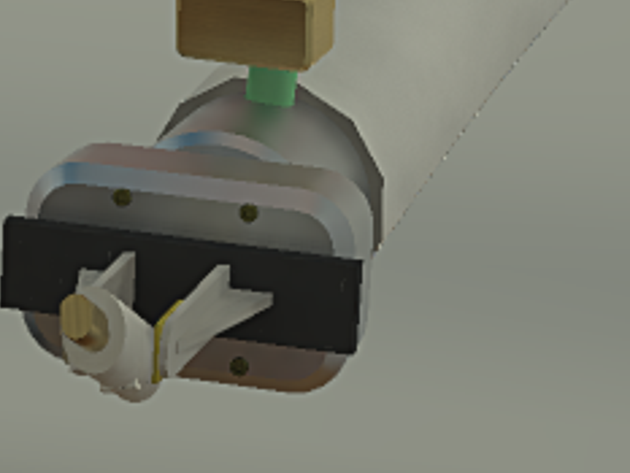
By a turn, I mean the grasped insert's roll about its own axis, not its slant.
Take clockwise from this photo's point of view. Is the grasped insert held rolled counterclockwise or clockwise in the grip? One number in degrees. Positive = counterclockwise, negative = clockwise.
14

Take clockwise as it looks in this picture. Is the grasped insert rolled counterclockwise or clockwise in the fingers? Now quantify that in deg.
14 degrees counterclockwise
